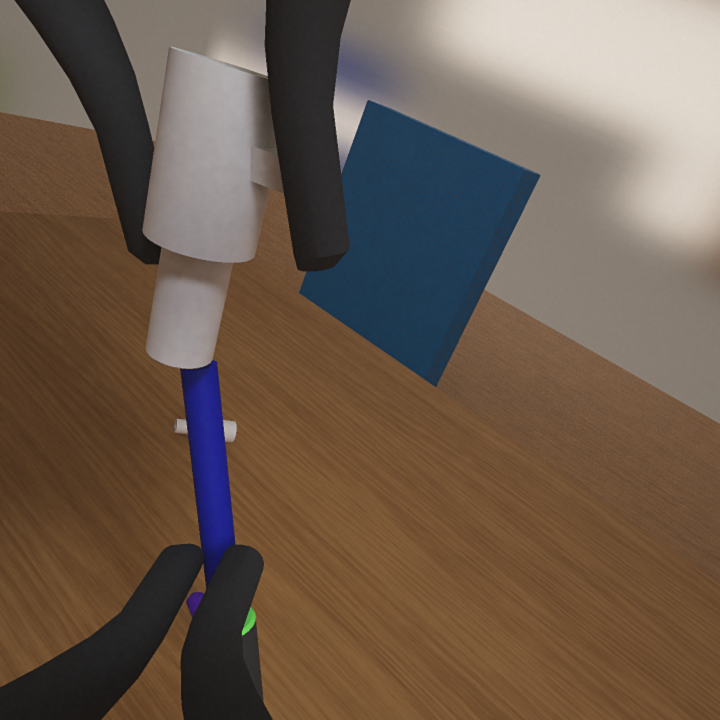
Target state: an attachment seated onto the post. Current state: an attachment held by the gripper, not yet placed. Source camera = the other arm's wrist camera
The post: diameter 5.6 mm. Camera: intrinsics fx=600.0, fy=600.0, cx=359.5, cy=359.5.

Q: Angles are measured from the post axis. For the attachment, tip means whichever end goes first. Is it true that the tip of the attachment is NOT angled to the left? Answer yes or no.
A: no
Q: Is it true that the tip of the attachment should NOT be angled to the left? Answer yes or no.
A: yes
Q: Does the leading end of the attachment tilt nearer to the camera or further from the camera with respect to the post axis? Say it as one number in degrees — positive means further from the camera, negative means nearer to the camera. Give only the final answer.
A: +14
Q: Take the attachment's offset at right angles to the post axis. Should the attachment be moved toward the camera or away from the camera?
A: away from the camera
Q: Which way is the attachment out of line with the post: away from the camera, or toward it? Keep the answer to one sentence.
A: It is out of line toward the camera.
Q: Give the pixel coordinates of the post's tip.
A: [198, 364]
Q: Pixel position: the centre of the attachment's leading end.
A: [179, 353]
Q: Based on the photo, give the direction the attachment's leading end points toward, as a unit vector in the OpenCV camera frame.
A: [-0.28, 0.87, 0.40]
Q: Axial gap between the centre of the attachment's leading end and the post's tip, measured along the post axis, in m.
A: 0.003 m
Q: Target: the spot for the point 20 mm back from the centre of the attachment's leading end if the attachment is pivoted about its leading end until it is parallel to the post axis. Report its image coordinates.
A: [163, 214]
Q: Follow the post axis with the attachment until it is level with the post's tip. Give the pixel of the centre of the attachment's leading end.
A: [181, 371]
